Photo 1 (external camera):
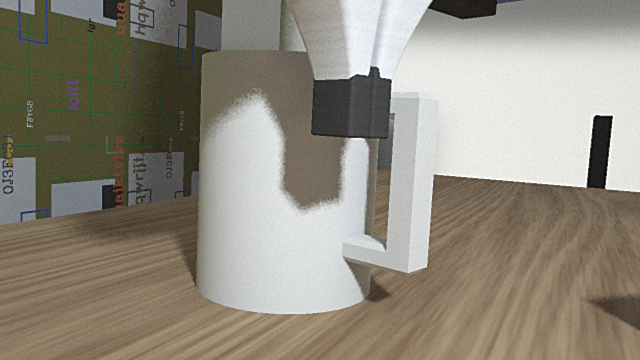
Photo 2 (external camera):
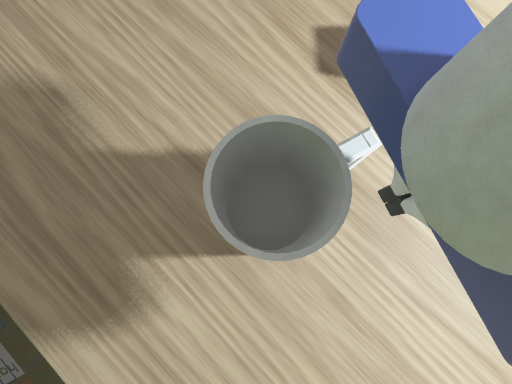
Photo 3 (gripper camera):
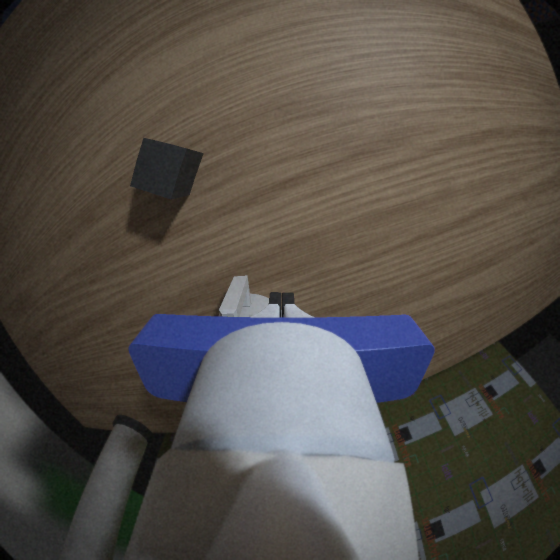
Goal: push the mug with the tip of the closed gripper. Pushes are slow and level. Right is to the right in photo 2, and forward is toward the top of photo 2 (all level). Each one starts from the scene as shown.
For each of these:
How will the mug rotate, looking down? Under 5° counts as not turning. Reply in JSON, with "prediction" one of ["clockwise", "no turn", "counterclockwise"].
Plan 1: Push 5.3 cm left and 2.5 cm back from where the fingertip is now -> {"prediction": "clockwise"}
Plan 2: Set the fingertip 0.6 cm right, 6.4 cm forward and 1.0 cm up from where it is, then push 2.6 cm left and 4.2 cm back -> {"prediction": "clockwise"}
